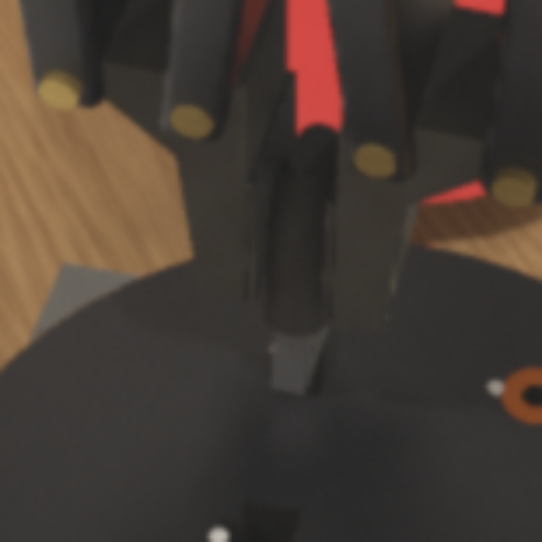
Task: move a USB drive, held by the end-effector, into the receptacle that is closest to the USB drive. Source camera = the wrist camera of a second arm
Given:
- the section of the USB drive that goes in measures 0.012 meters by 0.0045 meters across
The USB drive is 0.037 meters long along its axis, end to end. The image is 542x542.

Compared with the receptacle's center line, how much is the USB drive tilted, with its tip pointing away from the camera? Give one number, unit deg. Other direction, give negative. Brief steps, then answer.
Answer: If it were straight, the USB drive would be seen about 40° from end-on
It's seen about 43° from end-on
Its tail end leans 43 - 40 = 3° farther from the camera, so its tip points closer to the camera
Final answer: -3
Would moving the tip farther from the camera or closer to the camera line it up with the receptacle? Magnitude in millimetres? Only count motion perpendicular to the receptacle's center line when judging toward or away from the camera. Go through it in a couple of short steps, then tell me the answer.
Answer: Tip at (299,360), receptacle at (316,357)
Gap along the axis ≈ 0.6 mm
Pushed straight in, it lands at (299,363)
Its miss has a component of 5.3 px closer to the camera
Scale that way ≈ 5.85 px/mm
Offset = 5.3 / 5.85 = 0.9 mm
Final answer: farther, 0.9 mm
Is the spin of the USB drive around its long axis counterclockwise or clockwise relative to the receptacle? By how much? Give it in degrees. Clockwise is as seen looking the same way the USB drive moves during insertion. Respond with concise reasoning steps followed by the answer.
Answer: Across its tip, its midline runs from (282,356) to (315,364)
Matched to the receptacle, that would run from (282,356) to (315,363)
So it's rolled about 2° clockwise
Final answer: clockwise, 2 degrees
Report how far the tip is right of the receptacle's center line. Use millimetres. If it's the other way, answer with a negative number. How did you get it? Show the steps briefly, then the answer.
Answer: Tip at (299,360), receptacle at (316,357)
Gap along the axis ≈ 0.6 mm
Pushed straight in, it lands at (299,363)
Its miss has a component of 17.6 px left
Scale that way ≈ 7.57 px/mm
Offset = 17.6 / 7.57 = 2.3 mm
Final answer: -2.3
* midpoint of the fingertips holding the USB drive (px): (308,252)
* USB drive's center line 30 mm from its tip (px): (311,192)
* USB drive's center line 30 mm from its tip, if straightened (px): (298,201)
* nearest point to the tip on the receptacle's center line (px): (316,354)
